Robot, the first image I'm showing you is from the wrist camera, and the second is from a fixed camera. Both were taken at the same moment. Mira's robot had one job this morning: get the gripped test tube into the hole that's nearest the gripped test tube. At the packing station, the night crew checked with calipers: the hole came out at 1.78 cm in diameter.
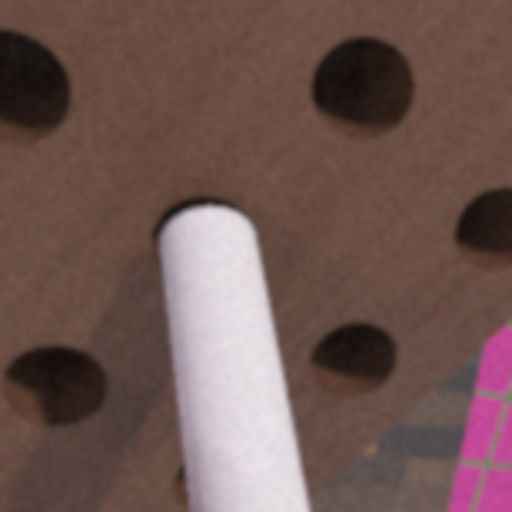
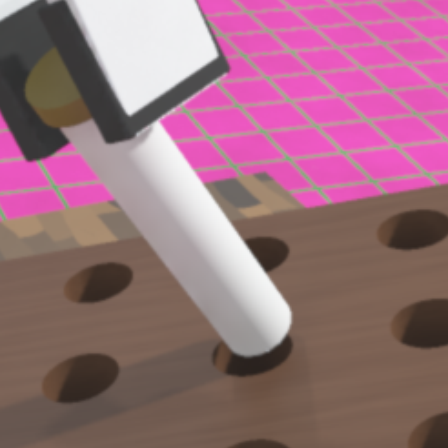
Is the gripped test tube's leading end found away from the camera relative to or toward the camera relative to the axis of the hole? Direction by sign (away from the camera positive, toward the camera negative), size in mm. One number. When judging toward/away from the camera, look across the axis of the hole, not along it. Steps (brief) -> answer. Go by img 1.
Img 1: tip at [207, 236], hole at [204, 243]
Img 2: tip at [259, 328], hole at [252, 350]
Let g be the gap along the axis, d the offset away from img 1's camera, and s the offset to the right in img 1
s ≈ 0.7 mm
In img 1 it looks -1.0 mm out along the axis: 0.43 g + 0.9 d = -1.0
In img 2 it looks 4.3 mm out along the axis: 0.82 g - 0.38 d - 0.43 s = 4.3
Solving: g = 4.2 mm, d = -3.1 mm
=> -3.1

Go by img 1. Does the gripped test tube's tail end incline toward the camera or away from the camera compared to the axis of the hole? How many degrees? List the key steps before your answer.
If it were straight, the gripped test tube would be seen about 25° from end-on
It's seen about 46° from end-on
Its tail end leans 46 - 25 = 21° away from the camera, so its tip points toward the camera
=> Away, 21°
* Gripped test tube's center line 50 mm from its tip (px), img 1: [247, 495]
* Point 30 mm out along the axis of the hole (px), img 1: [217, 329]
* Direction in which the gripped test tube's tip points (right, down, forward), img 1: [-0.27, -0.77, 0.57]
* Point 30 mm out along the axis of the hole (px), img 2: [222, 233]
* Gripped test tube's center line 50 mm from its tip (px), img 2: [151, 181]
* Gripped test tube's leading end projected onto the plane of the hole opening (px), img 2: [263, 343]
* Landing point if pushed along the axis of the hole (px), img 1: [206, 226]
